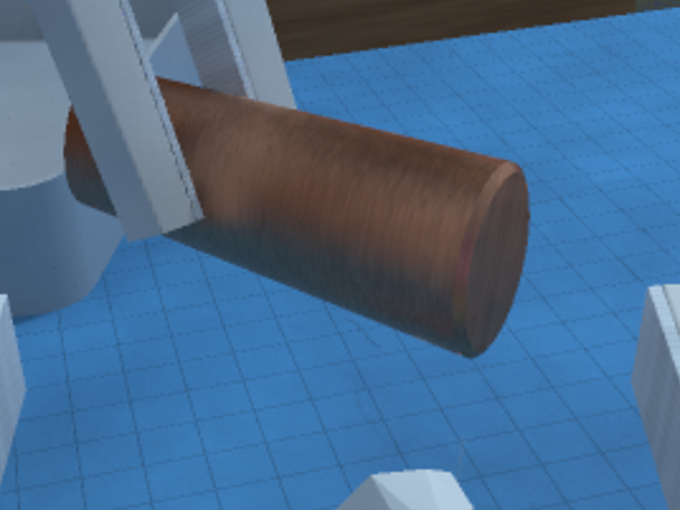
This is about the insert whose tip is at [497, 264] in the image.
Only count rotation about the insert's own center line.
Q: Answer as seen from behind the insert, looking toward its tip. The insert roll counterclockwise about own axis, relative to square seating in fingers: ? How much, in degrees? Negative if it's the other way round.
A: 21

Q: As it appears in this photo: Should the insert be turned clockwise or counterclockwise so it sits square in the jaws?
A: counterclockwise

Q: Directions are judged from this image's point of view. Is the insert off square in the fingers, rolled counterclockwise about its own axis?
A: no

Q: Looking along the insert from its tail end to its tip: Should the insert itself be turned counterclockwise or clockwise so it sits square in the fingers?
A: clockwise
